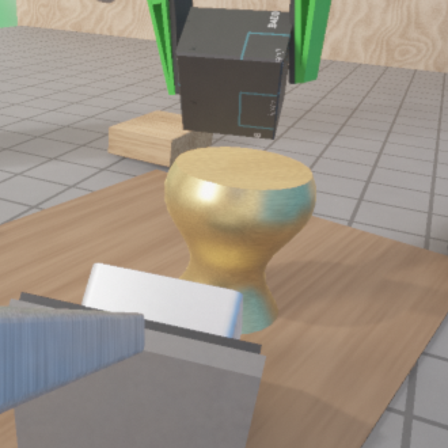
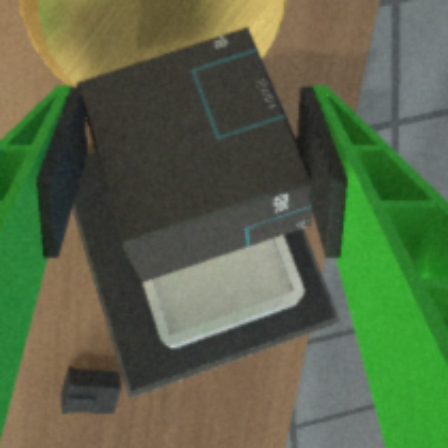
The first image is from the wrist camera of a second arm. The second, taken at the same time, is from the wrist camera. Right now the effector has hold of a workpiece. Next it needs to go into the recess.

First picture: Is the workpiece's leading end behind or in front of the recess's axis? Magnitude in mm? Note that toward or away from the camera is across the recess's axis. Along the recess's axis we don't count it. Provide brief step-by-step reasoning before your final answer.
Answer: Leading end at (227, 99), recess at (173, 300)
Gap along the axis ≈ 69.3 mm
Pushed straight in, it lands at (173, 302)
Its miss has a component of 2.0 px away from the viewer
Scale that way ≈ 0.92 px/mm
Offset = 2.0 / 0.92 = 2.2 mm
So: 2.2 mm behind
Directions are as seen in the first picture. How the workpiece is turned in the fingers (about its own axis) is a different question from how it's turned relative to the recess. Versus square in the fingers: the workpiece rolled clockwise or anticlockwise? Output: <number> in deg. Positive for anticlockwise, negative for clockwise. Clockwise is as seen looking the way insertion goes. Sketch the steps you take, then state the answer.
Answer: Across its leading end, its midline runs from (180, 95) to (276, 104)
Square in the fingers, that would run from (183, 106) to (275, 92)
So it's rolled about 18° anticlockwise
So: 18
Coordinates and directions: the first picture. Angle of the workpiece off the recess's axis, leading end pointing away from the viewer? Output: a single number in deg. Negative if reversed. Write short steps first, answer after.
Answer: Leading end at (227, 99)
20 mm back along its center line: (240, 54)
If it were straight, that would be at (241, 47)
The difference has a component of 7.2 px away from the viewer
At about 2.23 px/mm, that's 7.2 / 2.23 = 3.2 mm
Its back end leans asin(3.2 / 20) = 9° that way, so its leading end points toward the viewer
So: -9
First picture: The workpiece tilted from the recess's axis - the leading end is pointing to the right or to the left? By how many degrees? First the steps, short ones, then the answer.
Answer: Leading end at (227, 99)
20 mm back along its center line: (240, 54)
If it were straight, that would be at (241, 47)
The difference has a component of 0.9 px to the right
At about 3.05 px/mm, that's 0.9 / 3.05 = 0.3 mm
Its back end leans asin(0.3 / 20) = 1° that way, so its leading end points to the left
So: 1 degree left
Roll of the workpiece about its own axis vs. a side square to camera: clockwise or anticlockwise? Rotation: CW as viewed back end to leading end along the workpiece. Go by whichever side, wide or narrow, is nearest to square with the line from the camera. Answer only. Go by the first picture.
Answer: Clockwise
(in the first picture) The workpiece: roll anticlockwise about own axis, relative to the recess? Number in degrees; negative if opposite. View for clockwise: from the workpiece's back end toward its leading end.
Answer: -1
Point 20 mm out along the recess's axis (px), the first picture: (189, 237)
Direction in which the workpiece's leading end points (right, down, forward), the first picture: [-0.28, 0.90, -0.35]
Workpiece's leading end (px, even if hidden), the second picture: (200, 178)
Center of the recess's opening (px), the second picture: (210, 250)
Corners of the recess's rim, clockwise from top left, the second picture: (130, 212), (248, 171), (294, 291), (170, 335)
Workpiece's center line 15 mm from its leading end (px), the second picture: (192, 144)
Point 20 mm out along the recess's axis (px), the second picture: (209, 237)
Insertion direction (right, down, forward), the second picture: [0.04, 0.32, 0.95]
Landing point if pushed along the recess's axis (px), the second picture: (207, 243)
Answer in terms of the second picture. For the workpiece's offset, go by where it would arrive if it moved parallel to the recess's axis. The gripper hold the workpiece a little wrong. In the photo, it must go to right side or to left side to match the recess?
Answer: Right side
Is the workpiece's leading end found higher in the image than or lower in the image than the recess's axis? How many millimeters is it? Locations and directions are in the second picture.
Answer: 2.1 mm higher
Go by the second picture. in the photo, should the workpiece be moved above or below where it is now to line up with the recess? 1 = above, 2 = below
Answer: 2
